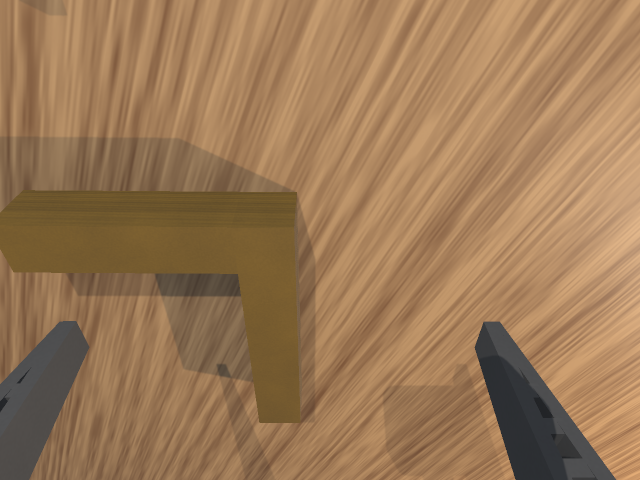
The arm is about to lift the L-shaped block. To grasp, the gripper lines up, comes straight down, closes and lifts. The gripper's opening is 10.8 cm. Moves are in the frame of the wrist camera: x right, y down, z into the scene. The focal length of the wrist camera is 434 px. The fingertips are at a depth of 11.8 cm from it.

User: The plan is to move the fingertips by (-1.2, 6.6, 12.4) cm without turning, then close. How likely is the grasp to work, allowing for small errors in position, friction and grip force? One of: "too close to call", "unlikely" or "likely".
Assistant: too close to call

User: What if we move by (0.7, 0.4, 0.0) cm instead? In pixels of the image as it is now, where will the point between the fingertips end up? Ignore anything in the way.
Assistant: (306, 348)

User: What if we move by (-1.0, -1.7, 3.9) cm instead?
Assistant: (262, 264)

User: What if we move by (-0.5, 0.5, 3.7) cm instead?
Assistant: (278, 327)

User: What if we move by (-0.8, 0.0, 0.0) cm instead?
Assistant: (250, 334)
